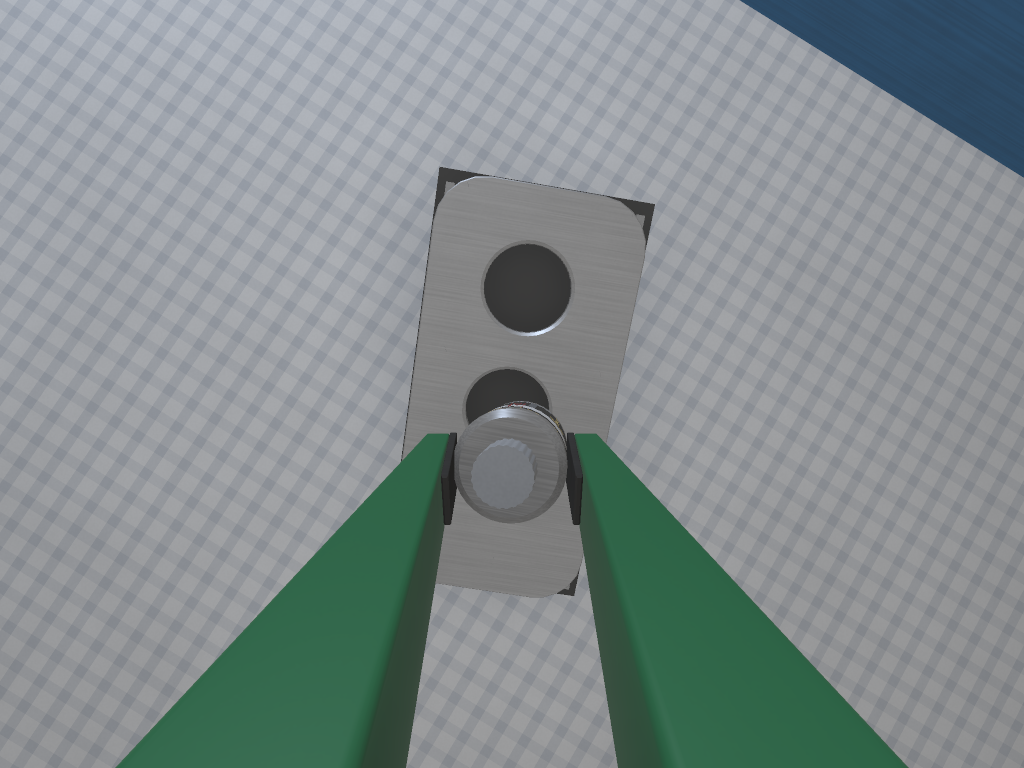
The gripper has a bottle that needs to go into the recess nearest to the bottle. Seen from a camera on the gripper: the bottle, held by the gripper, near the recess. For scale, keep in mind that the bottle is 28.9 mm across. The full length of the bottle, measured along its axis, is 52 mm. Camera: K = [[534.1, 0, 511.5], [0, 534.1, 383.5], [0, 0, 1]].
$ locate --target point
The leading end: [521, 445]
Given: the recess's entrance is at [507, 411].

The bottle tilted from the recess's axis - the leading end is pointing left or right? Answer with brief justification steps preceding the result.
Leading end at [521, 445]
50 mm back along its center line: [503, 475]
If it were straight, that would be at [525, 512]
The difference has a component of 22.6 px left
At about 4.39 px/mm, that's 22.6 / 4.39 = 5.1 mm
Its back end leans asin(5.1 / 50) = 6° that way, so its leading end points right
Answer: Right
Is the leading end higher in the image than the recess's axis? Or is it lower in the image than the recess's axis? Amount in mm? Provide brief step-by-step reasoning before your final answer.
Leading end at [521, 445], recess at [507, 411]
Gap along the axis ≈ 24.3 mm
Pushed straight in, it lands at [520, 425]
Its miss has a component of 14.1 px down in the image
Scale that way ≈ 2.66 px/mm
Offset = 14.1 / 2.66 = 5.3 mm
Answer: Lower, 5.3 mm
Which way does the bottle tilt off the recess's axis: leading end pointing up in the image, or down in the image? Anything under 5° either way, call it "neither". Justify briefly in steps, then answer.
Leading end at [521, 445]
50 mm back along its center line: [503, 475]
If it were straight, that would be at [525, 512]
The difference has a component of 35.3 px up in the image
At about 4.14 px/mm, that's 35.3 / 4.14 = 8.5 mm
Its back end leans asin(8.5 / 50) = 10° that way, so its leading end points down in the image
Answer: Down
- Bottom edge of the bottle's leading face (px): [521, 484]
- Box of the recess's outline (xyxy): [465, 369, 549, 451]
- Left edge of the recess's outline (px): [465, 411]
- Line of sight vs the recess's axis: 14°
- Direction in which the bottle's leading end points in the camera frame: [0.10, -0.02, 0.99]
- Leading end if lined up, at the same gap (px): [506, 429]
